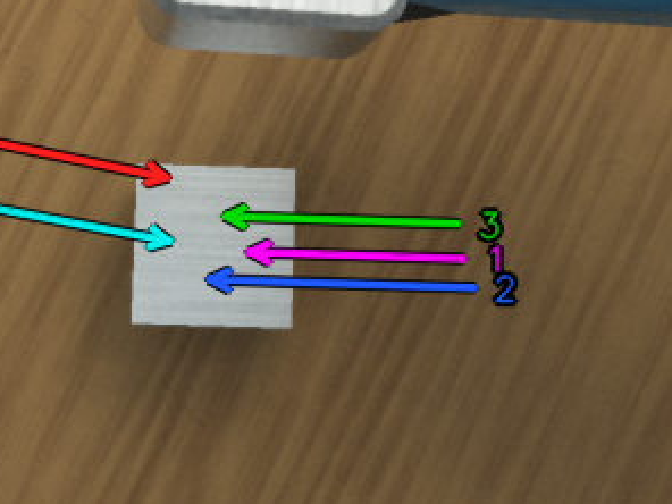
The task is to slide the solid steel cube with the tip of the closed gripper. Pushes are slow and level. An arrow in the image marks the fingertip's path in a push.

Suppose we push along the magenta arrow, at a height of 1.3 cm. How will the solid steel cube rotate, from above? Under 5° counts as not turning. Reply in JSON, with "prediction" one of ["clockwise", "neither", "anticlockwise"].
{"prediction": "neither"}
